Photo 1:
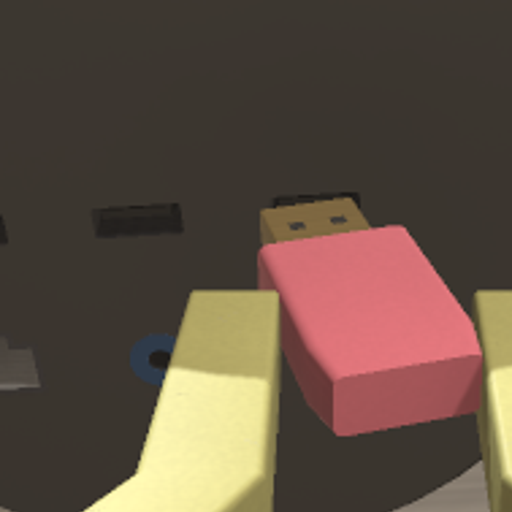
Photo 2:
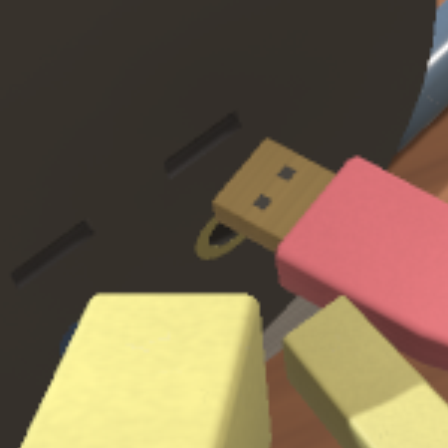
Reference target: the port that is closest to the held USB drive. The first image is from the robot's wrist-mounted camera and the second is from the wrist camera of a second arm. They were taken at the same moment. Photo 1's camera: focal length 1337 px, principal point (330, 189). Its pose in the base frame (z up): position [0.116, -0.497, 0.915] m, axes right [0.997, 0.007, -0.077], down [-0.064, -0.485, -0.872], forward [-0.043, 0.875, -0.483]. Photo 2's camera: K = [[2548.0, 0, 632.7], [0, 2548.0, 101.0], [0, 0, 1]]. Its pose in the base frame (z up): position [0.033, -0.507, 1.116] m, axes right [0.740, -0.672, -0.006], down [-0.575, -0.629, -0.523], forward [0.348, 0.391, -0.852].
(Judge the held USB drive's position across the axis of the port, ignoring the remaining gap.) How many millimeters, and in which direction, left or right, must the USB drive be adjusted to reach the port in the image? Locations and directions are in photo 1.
1 mm, right

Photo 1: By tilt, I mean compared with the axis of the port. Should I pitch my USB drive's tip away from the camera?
No.

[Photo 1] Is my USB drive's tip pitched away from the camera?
Yes.

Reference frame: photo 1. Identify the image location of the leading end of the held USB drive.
(306, 218)

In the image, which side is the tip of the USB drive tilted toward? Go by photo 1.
Left

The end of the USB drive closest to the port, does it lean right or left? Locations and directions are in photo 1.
It leans left.

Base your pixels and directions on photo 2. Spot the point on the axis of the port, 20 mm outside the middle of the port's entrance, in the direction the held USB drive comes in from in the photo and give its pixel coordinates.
(296, 242)

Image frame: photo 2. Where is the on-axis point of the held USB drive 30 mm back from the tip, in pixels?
(433, 281)

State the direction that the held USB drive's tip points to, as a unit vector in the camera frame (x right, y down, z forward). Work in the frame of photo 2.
[-0.86, -0.43, 0.29]

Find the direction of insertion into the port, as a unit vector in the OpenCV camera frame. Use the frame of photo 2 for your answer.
[-0.67, -0.63, 0.39]

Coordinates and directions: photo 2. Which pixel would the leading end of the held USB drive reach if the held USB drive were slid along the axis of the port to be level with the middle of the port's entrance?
(194, 129)

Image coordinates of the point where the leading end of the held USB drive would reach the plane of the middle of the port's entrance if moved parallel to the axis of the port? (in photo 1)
(307, 180)

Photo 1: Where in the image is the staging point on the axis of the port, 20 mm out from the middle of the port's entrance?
(312, 291)

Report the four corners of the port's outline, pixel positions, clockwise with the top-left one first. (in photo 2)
(163, 162), (237, 108), (242, 126), (168, 180)

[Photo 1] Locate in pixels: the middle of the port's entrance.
(315, 210)

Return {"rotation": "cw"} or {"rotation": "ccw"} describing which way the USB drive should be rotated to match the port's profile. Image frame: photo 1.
{"rotation": "ccw"}

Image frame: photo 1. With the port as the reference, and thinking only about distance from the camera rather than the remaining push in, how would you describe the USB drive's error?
Closer to the camera than the target

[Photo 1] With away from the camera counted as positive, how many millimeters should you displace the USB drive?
4 mm

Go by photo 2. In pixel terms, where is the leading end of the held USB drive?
(240, 178)

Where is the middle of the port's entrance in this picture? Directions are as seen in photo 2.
(203, 144)

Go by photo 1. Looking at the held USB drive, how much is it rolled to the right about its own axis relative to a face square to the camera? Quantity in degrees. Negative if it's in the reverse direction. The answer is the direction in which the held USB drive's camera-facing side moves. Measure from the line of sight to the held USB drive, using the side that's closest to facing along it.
25.4

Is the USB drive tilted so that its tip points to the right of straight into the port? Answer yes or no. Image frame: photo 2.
no

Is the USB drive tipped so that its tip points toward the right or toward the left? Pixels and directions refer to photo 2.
Its tip points toward the left.
